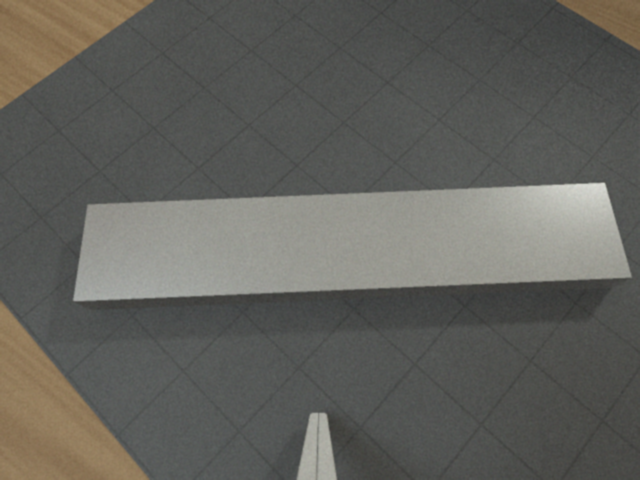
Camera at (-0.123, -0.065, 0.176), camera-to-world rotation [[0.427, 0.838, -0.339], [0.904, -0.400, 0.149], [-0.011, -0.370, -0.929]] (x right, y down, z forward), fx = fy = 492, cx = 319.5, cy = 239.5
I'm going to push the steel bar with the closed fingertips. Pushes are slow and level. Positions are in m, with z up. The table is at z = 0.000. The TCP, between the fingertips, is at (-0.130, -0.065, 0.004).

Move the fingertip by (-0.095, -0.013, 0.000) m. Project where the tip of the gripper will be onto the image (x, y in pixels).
(185, 199)

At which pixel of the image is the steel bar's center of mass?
(349, 246)

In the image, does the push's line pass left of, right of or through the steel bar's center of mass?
Left of it

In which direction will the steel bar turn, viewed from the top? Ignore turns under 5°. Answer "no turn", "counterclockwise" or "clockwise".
clockwise

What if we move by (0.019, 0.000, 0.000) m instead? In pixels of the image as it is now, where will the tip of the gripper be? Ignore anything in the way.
(343, 474)

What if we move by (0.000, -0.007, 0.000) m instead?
(299, 427)
